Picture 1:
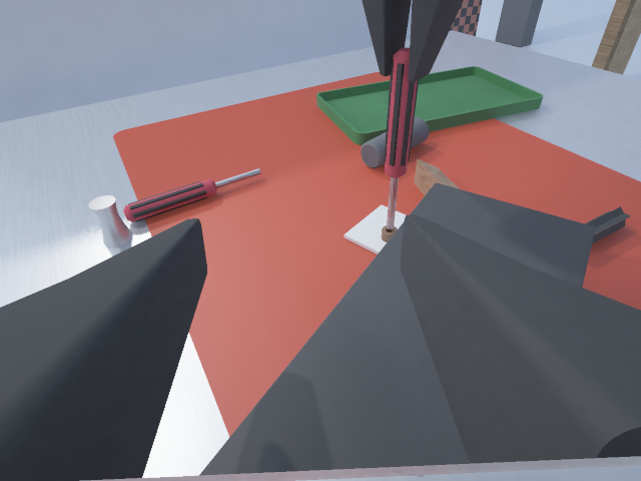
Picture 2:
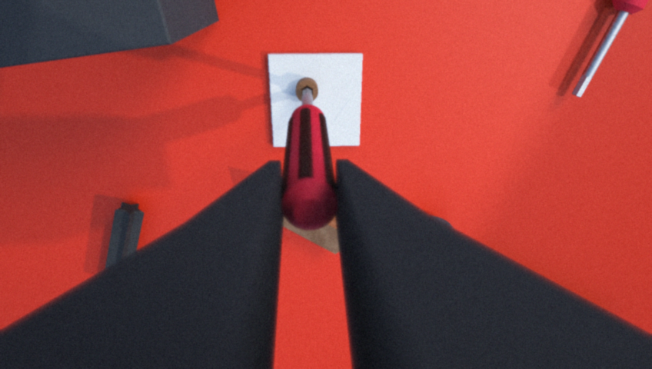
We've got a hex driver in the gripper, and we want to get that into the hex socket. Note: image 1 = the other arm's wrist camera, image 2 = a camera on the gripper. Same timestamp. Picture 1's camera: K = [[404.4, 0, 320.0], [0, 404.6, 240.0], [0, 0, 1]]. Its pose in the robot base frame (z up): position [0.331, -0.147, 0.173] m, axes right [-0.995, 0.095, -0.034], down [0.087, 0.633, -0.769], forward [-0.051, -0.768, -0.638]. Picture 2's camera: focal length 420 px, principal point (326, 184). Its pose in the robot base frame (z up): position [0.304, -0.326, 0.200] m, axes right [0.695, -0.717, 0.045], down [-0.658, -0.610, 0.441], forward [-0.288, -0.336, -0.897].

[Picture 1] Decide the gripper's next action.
It's lined up and straight, so push it straight in.
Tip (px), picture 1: (389, 227)
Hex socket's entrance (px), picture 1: (389, 230)
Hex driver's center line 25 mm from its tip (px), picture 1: (392, 196)
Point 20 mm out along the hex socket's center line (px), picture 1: (392, 206)
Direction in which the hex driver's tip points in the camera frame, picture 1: [0.03, 0.77, 0.64]
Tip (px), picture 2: (307, 93)
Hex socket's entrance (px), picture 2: (307, 91)
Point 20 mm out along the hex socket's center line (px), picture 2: (307, 102)
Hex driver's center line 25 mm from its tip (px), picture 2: (307, 107)
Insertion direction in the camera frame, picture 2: [-0.05, -0.44, 0.90]
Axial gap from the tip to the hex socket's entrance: 2.1 mm
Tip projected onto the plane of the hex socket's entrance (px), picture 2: (307, 91)
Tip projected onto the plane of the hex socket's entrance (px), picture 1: (389, 229)
